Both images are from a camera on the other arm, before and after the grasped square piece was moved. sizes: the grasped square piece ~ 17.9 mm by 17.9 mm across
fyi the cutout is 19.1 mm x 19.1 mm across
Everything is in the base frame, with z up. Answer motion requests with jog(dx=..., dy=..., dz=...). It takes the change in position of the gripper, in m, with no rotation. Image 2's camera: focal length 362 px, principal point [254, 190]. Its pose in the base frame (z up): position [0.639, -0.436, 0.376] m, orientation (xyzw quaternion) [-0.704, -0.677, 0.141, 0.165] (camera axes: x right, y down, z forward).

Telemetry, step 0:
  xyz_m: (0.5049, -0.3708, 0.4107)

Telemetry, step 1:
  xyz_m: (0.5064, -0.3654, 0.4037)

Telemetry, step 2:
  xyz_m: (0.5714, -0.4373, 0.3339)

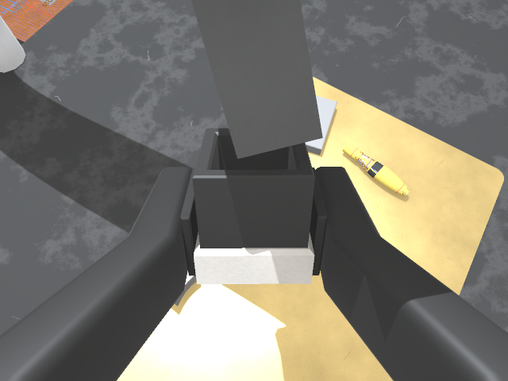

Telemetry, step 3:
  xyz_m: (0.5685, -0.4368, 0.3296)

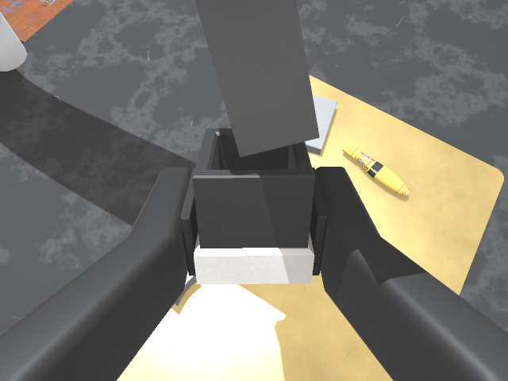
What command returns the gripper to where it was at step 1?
jog(dx=-0.0621, dy=0.0714, dz=0.0741)
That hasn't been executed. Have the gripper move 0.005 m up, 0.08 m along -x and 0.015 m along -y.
jog(dx=-0.0800, dy=-0.0150, dz=0.0050)
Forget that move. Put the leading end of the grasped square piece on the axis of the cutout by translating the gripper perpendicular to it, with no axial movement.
jog(dx=0.0012, dy=-0.0054, dz=0.0008)
